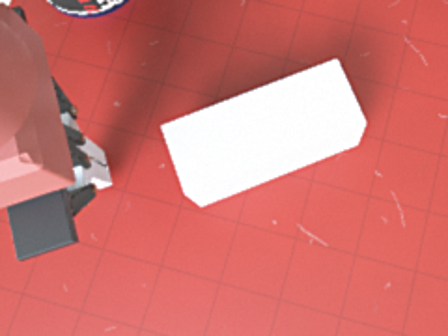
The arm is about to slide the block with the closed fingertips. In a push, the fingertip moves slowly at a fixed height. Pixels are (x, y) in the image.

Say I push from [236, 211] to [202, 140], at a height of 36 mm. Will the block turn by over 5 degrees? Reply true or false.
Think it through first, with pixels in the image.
In the image, it goes mostly up.
The center of mass is at [266, 135]. Projected to the push's height, it's at [264, 128].
The push's line passes left of the center of mass.
Pushing up, left of the center of mass, turns it clockwise.
Answer: true
